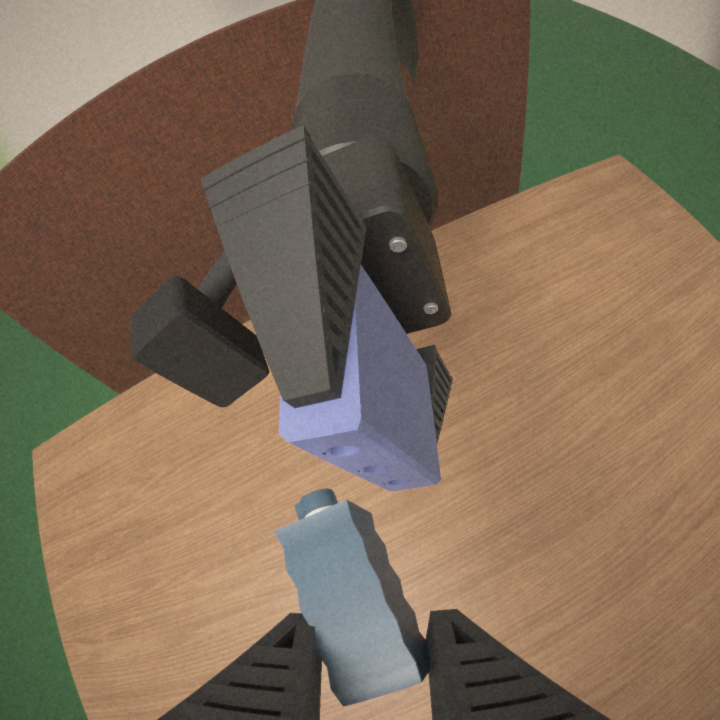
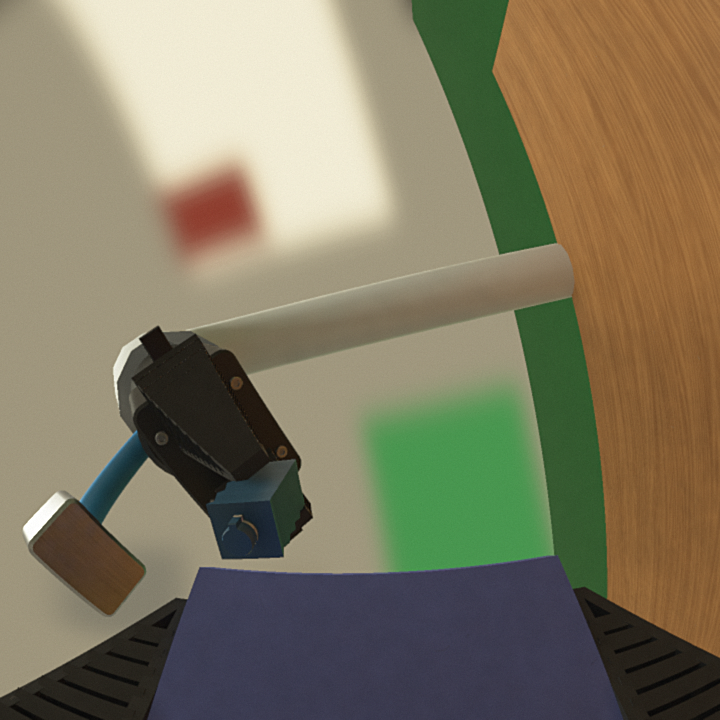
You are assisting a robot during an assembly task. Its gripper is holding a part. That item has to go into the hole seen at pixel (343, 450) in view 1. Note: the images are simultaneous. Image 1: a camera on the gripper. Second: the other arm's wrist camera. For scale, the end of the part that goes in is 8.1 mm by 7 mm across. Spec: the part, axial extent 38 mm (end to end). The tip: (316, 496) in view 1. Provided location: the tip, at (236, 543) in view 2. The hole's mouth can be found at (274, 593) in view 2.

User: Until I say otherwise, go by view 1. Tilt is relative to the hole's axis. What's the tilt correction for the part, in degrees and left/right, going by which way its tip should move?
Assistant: 18° right

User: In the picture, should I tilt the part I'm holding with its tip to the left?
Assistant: No

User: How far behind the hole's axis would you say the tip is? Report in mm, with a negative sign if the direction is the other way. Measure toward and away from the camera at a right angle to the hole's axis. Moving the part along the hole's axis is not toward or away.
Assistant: -8.2

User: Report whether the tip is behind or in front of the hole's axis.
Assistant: In front

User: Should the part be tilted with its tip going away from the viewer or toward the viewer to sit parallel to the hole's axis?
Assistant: Toward

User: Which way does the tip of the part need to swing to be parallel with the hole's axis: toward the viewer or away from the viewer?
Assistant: Toward

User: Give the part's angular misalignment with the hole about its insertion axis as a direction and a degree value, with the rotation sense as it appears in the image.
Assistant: clockwise 7 deg

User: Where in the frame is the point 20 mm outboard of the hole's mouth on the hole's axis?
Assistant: (346, 542)

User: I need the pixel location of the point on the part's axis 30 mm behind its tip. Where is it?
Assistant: (374, 645)

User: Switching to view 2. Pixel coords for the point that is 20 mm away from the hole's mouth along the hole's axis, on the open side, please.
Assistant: (288, 521)

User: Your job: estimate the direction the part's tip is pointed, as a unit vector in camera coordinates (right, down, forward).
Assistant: [-0.03, 0.06, -1.00]

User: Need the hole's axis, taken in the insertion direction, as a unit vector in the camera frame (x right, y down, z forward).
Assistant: [0.00, 0.39, -0.92]

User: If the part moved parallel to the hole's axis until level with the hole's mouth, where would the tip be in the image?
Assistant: (223, 585)

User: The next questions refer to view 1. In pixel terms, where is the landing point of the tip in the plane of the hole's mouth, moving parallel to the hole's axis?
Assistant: (315, 439)

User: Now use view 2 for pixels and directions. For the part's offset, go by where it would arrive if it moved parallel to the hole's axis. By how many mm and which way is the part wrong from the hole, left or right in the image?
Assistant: 9.7 mm left

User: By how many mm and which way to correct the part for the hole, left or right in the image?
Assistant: 9.7 mm right
